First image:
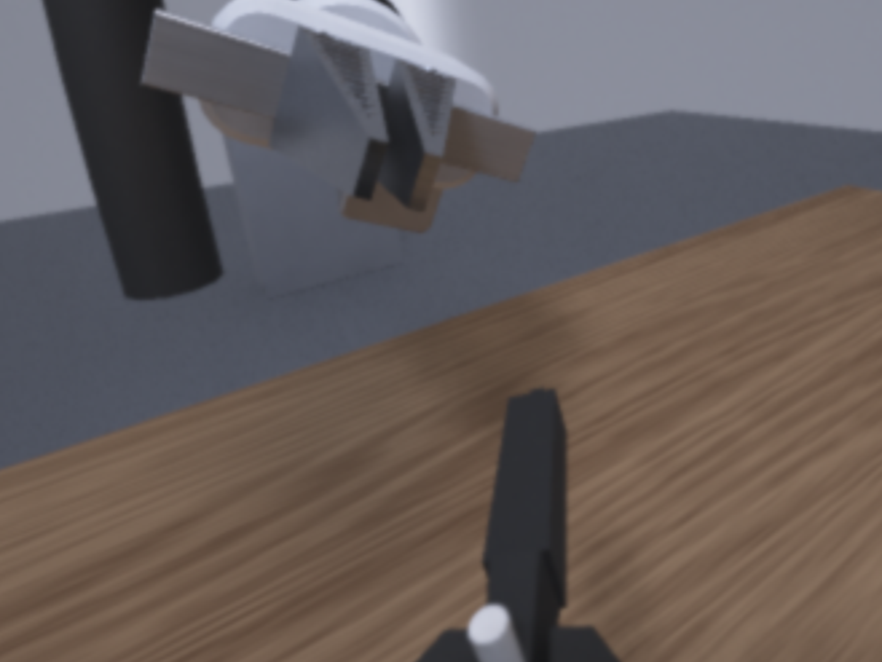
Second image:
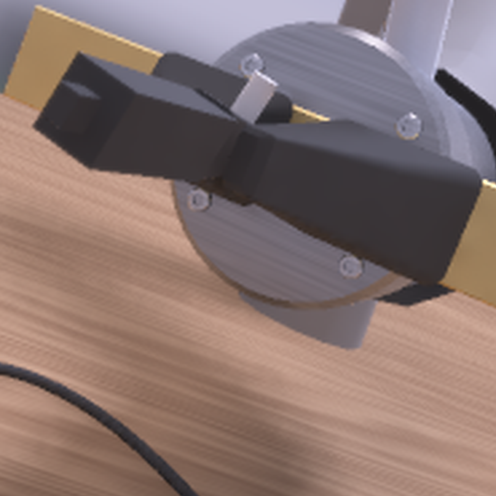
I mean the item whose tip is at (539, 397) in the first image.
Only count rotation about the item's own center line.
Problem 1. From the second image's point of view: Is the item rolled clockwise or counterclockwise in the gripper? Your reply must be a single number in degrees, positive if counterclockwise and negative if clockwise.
-12

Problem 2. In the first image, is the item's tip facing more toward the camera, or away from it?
Away
